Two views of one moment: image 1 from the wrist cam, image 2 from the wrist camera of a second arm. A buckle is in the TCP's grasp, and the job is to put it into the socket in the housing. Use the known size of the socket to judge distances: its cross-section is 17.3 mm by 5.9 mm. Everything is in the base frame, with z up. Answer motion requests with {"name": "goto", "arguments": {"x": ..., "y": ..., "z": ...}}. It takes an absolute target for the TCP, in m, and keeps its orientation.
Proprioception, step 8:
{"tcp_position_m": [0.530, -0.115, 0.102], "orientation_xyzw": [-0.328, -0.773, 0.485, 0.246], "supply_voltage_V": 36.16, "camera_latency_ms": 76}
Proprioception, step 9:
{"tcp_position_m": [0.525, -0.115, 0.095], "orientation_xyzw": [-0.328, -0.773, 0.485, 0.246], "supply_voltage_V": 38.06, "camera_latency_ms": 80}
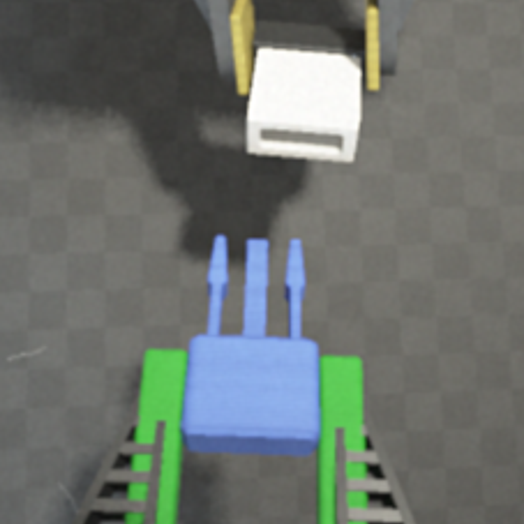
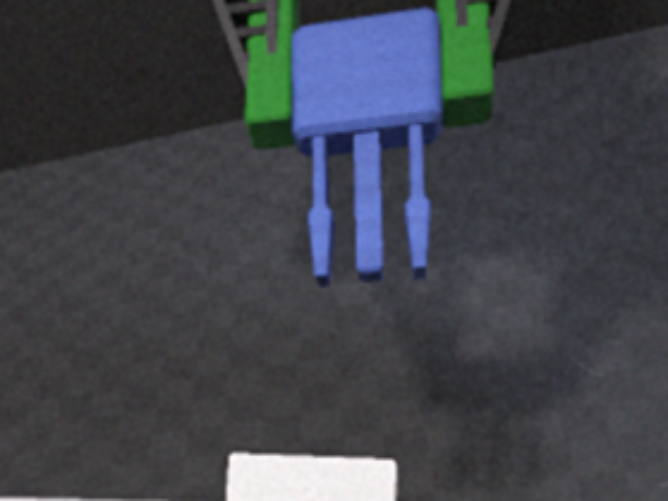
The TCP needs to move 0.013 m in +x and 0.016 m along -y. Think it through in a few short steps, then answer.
Now at [0.525, -0.115, 0.095]
Move by [0.013, -0.016, 0.000]
x: 0.525 + 0.013 = 0.538
y: -0.115 - 0.016 = -0.131
z: 0.095 + 0.000 = 0.095
So: {"name": "goto", "arguments": {"x": 0.538, "y": -0.131, "z": 0.095}}
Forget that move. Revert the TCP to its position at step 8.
{"name": "goto", "arguments": {"x": 0.530, "y": -0.115, "z": 0.102}}
